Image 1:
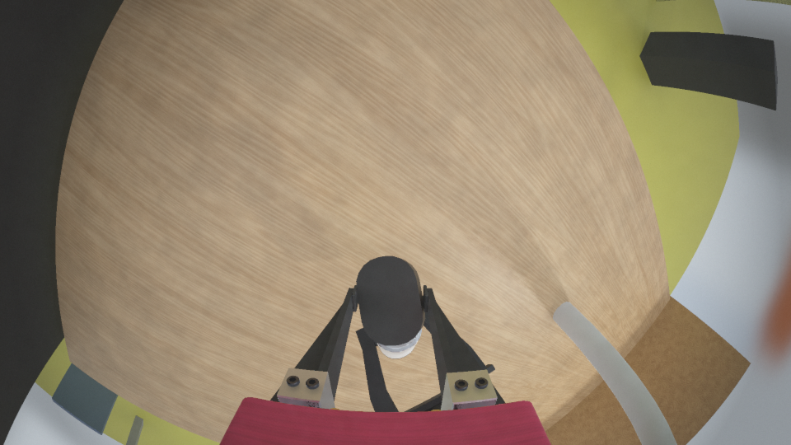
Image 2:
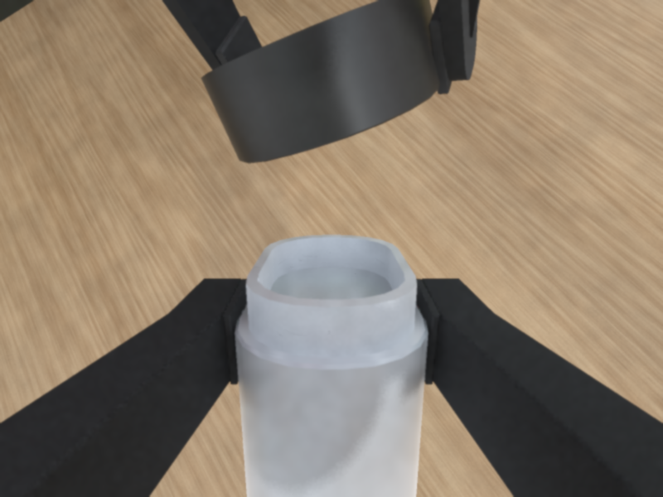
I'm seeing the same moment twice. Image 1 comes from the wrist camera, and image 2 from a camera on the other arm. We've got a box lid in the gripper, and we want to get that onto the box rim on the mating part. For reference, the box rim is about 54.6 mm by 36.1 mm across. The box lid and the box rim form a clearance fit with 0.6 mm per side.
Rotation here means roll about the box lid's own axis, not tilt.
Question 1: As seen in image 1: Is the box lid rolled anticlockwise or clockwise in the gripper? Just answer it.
Anticlockwise
